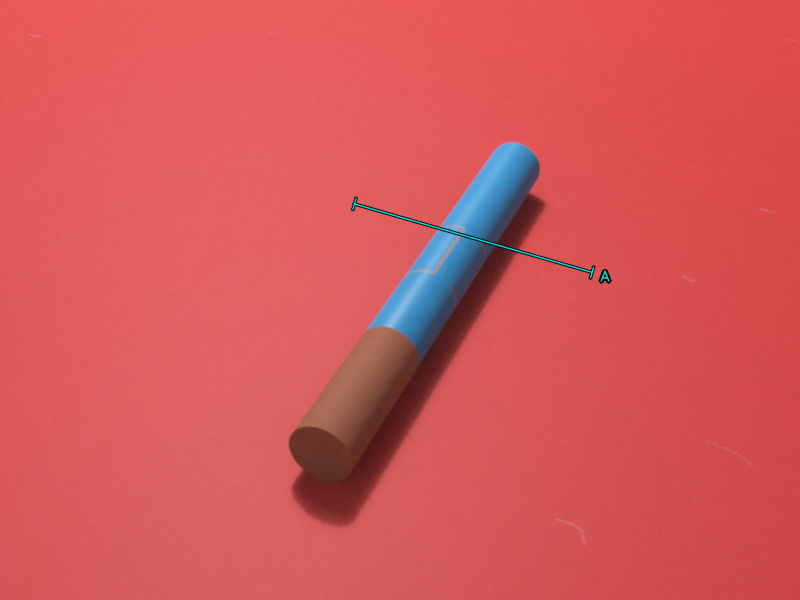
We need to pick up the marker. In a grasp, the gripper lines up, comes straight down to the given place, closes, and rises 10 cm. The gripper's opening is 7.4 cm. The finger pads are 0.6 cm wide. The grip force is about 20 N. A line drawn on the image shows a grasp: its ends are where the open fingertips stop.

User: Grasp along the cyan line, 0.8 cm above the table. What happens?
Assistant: It's held firmly, and lifts cleanly.
